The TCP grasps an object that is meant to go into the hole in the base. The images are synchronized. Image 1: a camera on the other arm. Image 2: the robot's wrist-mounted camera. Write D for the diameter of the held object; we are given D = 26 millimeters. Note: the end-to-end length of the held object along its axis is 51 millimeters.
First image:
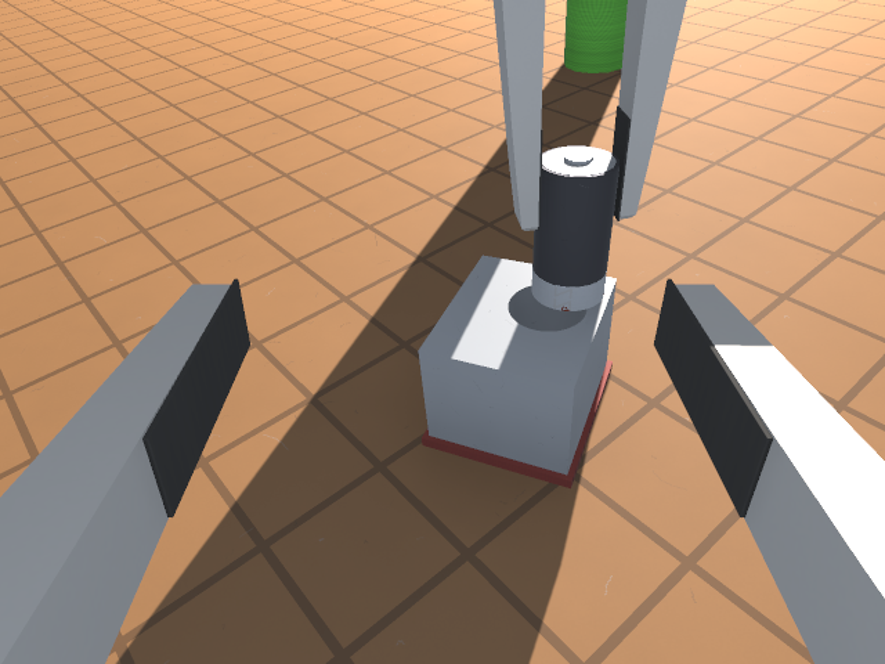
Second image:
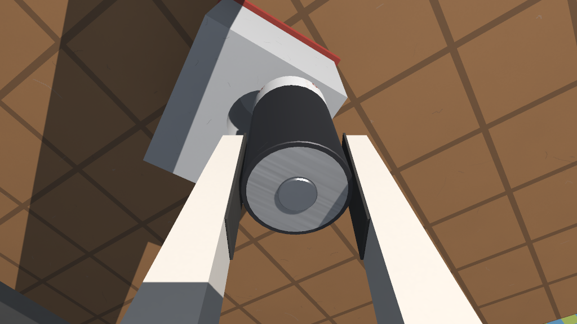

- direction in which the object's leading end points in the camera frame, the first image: [0.05, 0.80, 0.60]
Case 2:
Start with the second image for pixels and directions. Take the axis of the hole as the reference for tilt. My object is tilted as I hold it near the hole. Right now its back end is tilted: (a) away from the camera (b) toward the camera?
b
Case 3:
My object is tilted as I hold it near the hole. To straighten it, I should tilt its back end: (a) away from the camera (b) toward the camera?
a
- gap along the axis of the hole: 1 mm
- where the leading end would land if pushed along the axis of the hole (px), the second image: [289, 111]
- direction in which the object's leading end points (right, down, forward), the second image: [-0.03, -0.49, 0.87]
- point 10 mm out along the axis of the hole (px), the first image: [548, 283]
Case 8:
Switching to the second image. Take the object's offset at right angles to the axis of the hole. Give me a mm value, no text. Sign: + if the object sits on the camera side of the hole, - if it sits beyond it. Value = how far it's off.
7
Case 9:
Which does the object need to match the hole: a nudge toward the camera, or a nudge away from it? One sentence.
It needs a nudge away from the camera.
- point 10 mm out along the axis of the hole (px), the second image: [263, 139]
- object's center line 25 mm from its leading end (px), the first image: [572, 230]
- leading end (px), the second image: [289, 111]
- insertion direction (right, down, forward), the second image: [0.00, -0.54, 0.84]
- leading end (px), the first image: [567, 291]
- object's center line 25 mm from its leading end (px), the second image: [292, 143]
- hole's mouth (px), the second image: [265, 126]
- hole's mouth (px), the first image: [547, 306]
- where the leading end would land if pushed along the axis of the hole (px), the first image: [567, 293]
